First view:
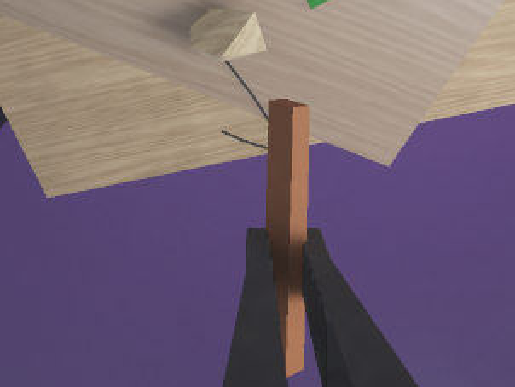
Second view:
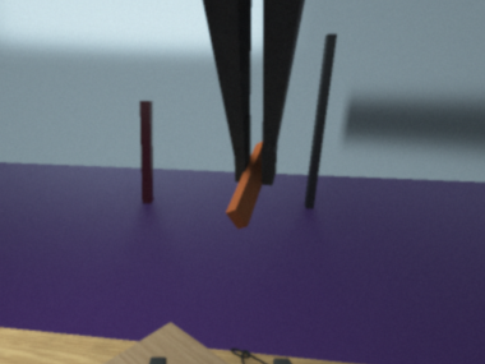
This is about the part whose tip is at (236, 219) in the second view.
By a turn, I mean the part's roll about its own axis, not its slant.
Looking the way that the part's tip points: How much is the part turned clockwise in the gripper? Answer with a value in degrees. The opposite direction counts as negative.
32

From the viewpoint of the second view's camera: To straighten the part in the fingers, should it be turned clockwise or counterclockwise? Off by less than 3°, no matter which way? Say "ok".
clockwise

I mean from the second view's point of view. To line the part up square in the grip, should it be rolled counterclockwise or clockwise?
clockwise
